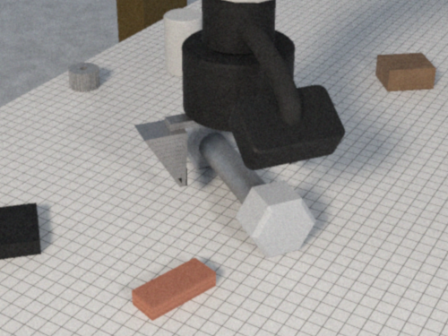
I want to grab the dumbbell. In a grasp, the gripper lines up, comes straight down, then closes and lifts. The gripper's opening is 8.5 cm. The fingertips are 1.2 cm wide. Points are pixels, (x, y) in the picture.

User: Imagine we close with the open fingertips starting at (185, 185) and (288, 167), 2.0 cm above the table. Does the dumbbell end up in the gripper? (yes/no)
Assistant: yes
